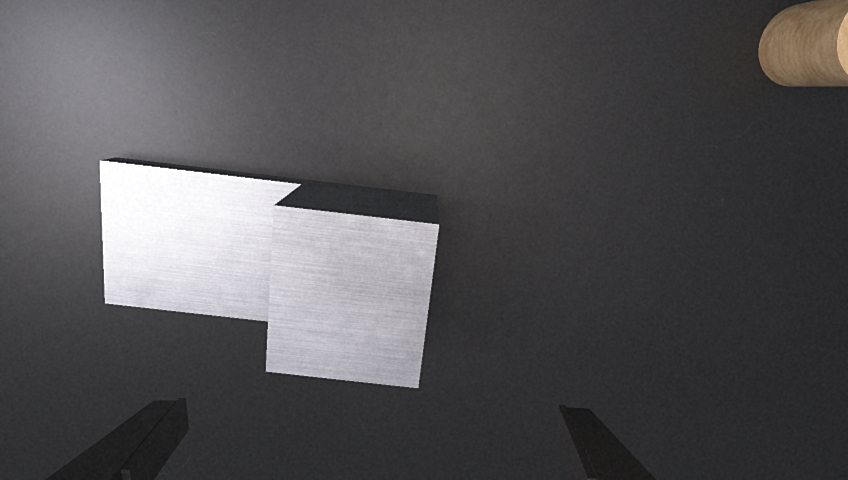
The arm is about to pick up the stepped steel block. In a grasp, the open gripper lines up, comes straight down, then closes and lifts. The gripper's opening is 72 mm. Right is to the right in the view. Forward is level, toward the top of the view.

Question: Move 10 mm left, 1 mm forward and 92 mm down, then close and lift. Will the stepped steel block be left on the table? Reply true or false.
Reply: false

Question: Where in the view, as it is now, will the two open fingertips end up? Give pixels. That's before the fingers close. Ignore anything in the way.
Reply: (268, 263) and (471, 266)

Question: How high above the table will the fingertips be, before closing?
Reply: 12 mm
